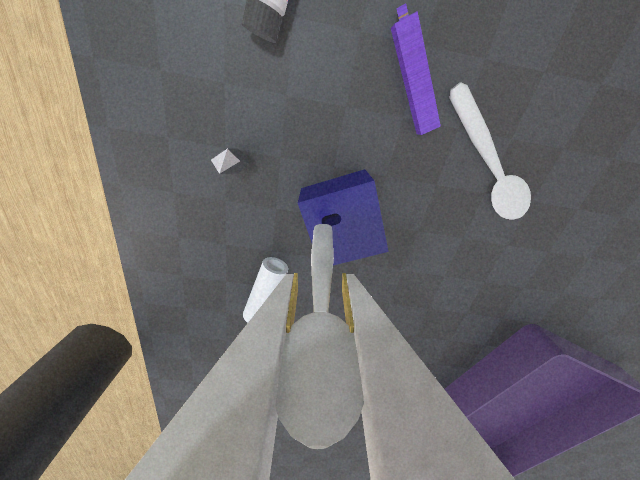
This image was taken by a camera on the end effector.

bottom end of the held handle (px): [323, 226]
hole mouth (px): [331, 220]
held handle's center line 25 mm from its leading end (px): [322, 244]
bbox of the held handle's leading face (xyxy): [317, 223, 328, 229]
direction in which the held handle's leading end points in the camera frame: [0.02, -0.46, 0.89]
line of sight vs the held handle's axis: 24°
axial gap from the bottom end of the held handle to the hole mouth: 9 mm
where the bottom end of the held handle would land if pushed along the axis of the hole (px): [322, 221]
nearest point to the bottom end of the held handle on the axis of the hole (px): [331, 225]
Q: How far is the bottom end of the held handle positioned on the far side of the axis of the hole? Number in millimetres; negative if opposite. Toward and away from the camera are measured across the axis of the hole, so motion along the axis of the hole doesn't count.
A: 0
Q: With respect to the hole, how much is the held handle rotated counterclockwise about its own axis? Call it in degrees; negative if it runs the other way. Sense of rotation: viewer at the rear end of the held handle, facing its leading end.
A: -17
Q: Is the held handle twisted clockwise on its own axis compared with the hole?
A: yes
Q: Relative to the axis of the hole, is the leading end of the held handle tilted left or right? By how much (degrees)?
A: right, 1°
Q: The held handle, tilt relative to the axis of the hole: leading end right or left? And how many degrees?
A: right, 1°
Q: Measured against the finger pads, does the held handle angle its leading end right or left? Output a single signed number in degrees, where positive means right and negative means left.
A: 1
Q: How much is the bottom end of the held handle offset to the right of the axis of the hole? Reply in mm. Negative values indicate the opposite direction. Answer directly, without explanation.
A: -6
